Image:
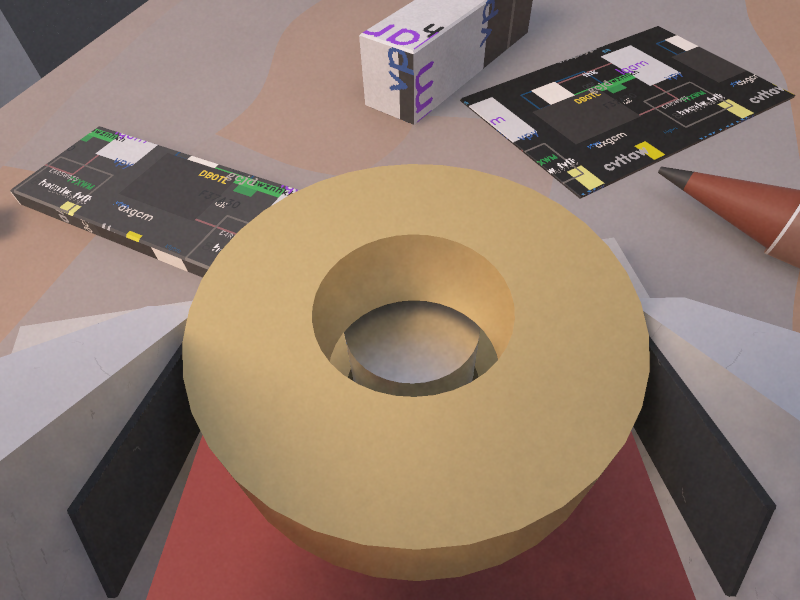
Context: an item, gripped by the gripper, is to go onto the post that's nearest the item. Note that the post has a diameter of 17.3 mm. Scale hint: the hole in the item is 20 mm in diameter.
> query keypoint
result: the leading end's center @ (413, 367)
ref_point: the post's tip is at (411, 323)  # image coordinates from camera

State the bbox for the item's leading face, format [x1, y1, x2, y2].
[220, 232, 612, 580]

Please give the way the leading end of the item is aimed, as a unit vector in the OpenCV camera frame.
[0.03, 0.62, 0.79]

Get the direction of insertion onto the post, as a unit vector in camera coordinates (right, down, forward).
[0.03, 0.62, 0.79]

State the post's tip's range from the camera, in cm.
6.7 cm

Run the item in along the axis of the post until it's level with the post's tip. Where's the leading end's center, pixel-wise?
(413, 372)

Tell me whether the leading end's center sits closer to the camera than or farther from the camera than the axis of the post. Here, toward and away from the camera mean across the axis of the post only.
closer

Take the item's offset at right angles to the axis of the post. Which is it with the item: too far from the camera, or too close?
Too close to the camera, 7.2 mm.
